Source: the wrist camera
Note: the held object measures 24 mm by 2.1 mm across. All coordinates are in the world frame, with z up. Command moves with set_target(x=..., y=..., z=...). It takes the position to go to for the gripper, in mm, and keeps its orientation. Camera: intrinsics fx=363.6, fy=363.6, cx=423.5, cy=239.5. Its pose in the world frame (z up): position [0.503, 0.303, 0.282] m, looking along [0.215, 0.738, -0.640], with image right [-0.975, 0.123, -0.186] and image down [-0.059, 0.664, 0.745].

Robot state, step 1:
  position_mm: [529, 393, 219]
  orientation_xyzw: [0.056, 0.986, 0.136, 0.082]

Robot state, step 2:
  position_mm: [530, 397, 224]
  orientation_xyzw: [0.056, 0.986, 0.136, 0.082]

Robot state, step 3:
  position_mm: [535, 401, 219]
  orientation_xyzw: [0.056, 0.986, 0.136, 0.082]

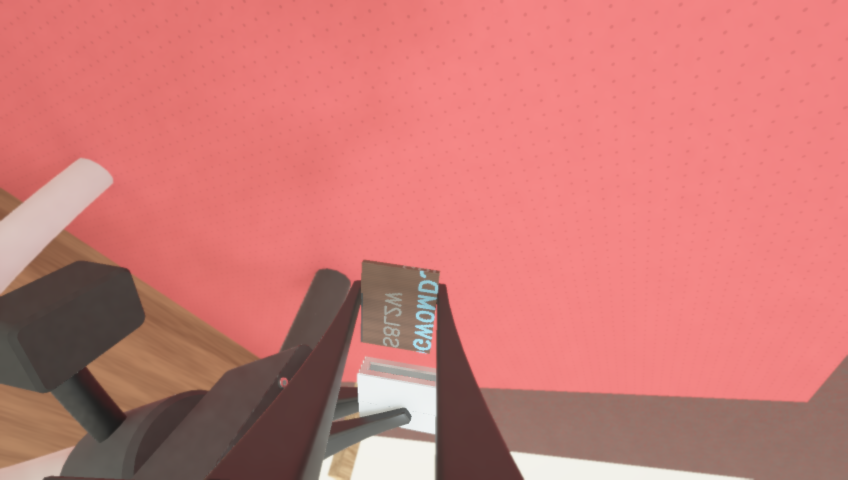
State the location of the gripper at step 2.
[530, 397, 224]
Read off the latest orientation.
[0.056, 0.986, 0.136, 0.082]
